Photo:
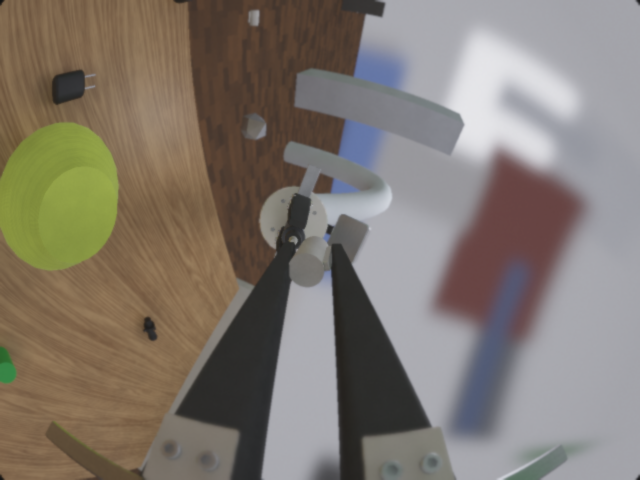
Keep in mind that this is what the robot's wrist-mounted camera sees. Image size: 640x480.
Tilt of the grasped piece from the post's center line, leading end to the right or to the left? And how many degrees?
right, 11 degrees

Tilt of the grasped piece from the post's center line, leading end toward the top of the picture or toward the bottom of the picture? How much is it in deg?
up, 5 degrees

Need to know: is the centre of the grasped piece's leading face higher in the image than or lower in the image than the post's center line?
lower

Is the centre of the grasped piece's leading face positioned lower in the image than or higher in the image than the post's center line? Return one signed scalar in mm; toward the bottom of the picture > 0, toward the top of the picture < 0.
2
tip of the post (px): (293, 242)
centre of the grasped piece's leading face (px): (314, 249)
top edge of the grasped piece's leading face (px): (314, 235)
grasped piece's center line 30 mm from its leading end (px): (306, 269)
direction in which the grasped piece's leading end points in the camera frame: [0.10, -0.25, 0.96]
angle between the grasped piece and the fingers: 13 degrees
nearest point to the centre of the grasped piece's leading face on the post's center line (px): (292, 247)
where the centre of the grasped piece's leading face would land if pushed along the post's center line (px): (313, 244)
